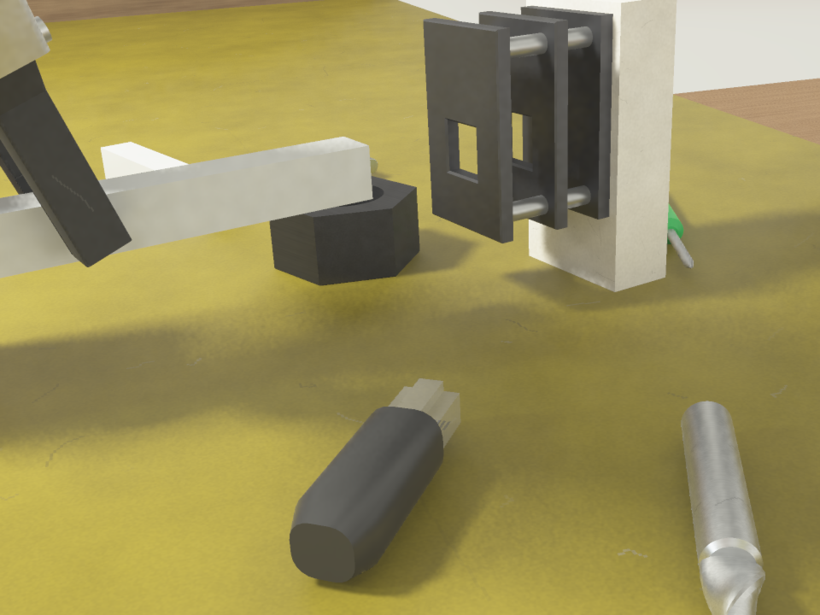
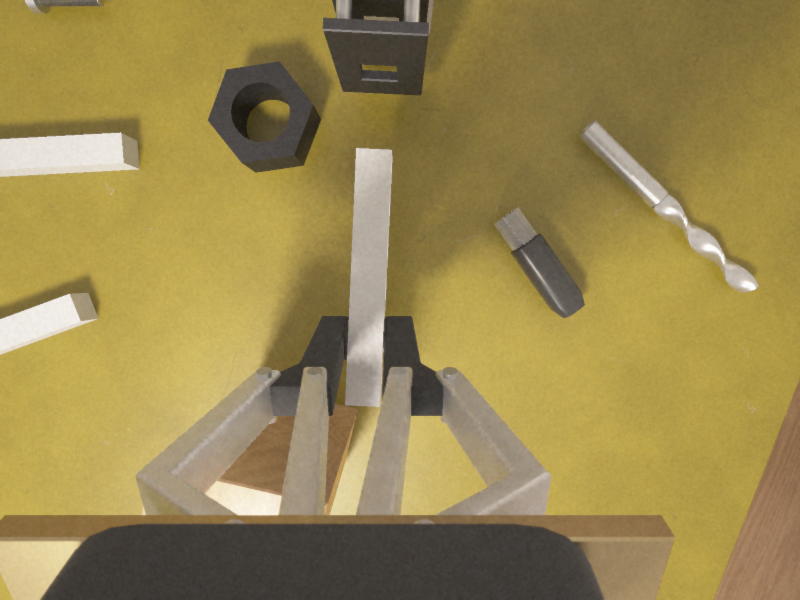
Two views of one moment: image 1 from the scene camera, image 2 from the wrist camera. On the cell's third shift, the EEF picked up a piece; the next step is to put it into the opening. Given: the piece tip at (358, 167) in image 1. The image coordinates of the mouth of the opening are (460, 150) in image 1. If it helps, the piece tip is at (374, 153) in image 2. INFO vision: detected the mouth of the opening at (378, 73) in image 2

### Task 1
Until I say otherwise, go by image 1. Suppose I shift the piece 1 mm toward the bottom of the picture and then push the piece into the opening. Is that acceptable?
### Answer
Yes. It's already straight, so go ahead.
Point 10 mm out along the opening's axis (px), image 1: (427, 156)
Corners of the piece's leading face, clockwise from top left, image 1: (343, 136), (369, 145), (372, 198), (347, 187)
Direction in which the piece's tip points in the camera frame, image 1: [0.86, -0.23, 0.45]
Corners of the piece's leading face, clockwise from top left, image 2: (356, 148), (391, 149), (392, 158), (359, 156)
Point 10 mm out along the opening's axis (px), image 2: (377, 101)
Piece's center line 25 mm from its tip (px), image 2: (371, 220)
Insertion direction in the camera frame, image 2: [0.05, -1.00, -0.05]
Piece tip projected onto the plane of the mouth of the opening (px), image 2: (378, 72)
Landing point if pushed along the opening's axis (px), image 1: (460, 147)
